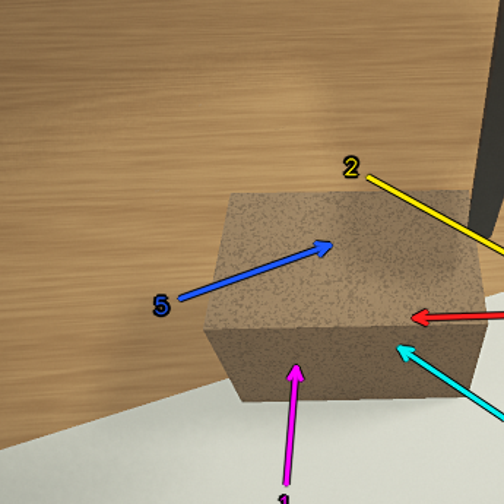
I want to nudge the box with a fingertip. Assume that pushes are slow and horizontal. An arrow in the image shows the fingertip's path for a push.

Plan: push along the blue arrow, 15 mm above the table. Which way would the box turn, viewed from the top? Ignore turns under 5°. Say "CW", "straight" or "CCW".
CW
